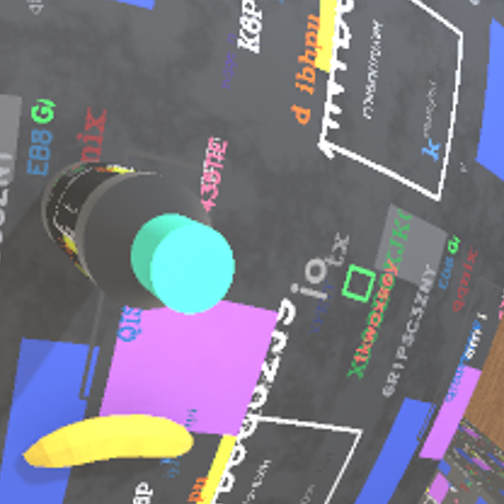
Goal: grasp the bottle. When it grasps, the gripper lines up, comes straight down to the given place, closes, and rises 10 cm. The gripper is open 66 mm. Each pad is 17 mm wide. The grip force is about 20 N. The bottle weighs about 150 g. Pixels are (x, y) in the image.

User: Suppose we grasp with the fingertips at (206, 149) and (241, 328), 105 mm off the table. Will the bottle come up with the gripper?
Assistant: No.
